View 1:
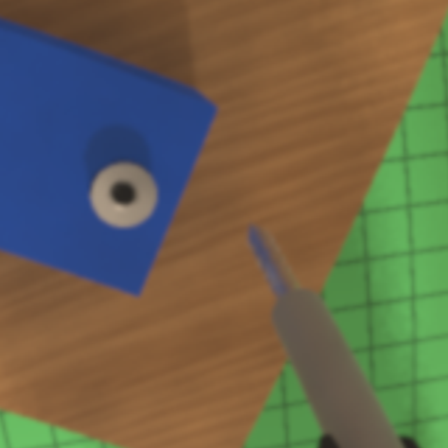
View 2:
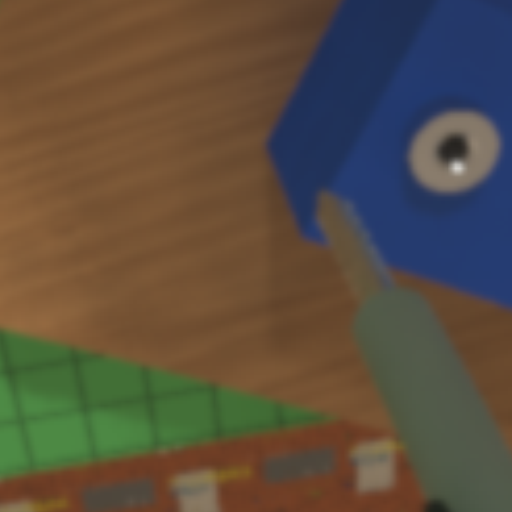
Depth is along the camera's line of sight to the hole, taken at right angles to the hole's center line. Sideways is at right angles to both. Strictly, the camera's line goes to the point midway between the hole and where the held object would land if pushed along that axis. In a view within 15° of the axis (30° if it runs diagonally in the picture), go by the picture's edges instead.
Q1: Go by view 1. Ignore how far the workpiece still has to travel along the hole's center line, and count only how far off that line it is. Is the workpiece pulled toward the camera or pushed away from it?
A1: pushed
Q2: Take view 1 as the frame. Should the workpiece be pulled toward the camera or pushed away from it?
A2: pulled
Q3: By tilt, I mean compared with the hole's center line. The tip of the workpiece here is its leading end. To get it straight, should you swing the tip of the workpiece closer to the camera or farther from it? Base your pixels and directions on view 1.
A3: farther
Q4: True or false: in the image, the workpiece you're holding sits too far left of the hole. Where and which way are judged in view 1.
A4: False
